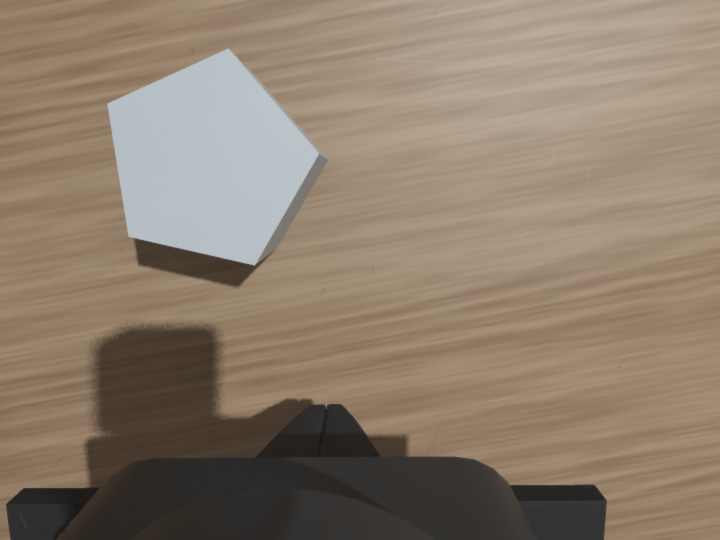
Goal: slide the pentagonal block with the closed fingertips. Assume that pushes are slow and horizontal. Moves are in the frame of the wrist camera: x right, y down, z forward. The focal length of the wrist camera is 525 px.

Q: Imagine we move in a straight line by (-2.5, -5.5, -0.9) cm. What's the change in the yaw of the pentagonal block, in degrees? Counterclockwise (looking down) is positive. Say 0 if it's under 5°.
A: 0

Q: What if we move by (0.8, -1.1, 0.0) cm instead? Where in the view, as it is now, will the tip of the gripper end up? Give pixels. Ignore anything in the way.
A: (356, 376)

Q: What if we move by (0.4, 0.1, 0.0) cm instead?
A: (340, 418)
